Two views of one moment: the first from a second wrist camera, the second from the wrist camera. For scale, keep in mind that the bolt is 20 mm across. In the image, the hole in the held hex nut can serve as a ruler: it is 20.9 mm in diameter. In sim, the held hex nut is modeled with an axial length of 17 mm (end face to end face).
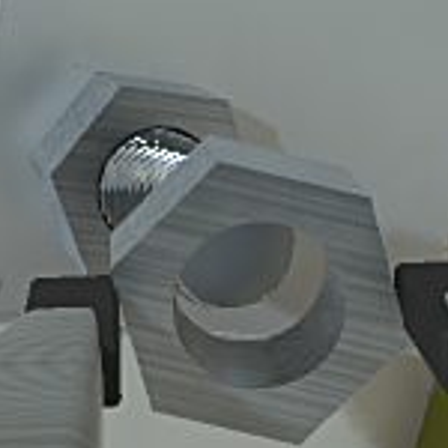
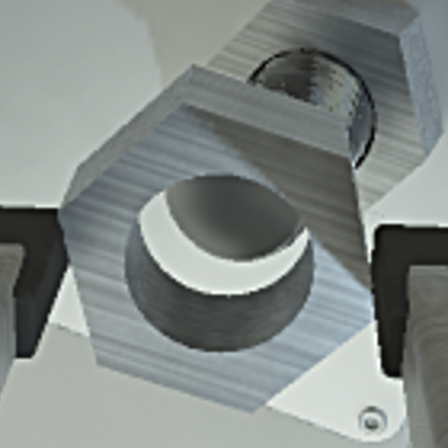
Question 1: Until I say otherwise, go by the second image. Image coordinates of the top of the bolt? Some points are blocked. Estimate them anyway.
(234, 191)
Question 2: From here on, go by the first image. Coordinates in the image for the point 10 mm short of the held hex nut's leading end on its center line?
(253, 288)
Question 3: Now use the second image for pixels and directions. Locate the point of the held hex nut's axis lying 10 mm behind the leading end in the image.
(221, 243)
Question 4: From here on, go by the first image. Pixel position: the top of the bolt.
(234, 245)
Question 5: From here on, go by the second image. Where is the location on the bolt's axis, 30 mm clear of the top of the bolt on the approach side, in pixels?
(152, 271)
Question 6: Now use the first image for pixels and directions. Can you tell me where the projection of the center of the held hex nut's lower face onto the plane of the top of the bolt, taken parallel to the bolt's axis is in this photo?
(222, 247)
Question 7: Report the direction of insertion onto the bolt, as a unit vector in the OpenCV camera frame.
[-0.24, -0.17, 0.96]
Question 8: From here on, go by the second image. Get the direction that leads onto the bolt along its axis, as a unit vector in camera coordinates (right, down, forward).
[0.32, -0.40, 0.86]
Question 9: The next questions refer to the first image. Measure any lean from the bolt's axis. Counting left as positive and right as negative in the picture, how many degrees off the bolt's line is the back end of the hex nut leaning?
15°
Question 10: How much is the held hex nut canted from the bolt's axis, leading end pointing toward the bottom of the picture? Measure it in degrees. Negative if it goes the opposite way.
0
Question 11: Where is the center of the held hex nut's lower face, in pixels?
(245, 265)
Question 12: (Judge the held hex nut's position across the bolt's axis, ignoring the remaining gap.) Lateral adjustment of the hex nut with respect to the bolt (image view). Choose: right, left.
Right
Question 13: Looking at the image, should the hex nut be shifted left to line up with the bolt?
No
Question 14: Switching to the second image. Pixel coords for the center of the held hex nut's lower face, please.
(225, 214)
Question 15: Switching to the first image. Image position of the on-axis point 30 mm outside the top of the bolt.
(321, 310)
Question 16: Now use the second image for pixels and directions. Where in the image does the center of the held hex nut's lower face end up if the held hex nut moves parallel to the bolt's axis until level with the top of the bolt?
(247, 192)
